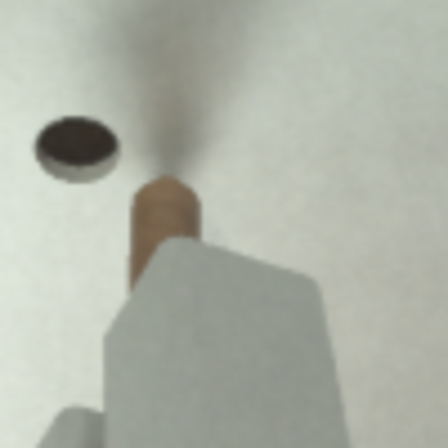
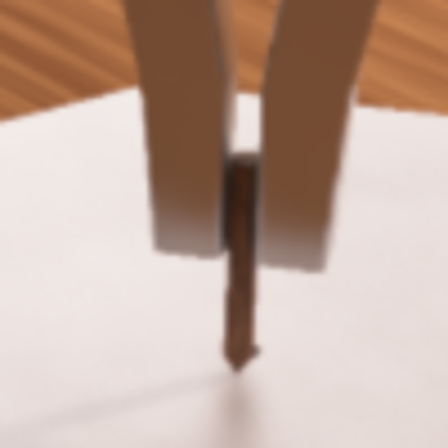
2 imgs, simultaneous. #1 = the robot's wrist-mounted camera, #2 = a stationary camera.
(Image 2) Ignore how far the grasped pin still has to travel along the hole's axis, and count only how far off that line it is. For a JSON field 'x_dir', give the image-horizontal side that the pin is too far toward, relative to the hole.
left
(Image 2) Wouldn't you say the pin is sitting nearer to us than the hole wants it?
Yes
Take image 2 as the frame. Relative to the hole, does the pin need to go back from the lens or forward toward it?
Back from the lens, 6.0 mm.
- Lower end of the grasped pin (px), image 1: (166, 179)
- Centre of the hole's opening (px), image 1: (77, 150)
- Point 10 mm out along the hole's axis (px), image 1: (67, 255)
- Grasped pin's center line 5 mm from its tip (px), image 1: (165, 231)
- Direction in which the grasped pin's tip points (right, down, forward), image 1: [0.08, -0.57, 0.82]
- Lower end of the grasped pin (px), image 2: (237, 371)
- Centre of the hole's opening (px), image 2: (242, 350)
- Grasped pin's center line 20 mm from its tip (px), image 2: (243, 243)
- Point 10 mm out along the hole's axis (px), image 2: (245, 287)
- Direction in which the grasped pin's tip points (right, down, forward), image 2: [-0.02, 0.83, 0.56]
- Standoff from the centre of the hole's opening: 0.02 cm
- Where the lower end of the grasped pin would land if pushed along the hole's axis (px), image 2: (237, 372)
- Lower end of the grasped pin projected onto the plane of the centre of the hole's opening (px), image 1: (166, 178)
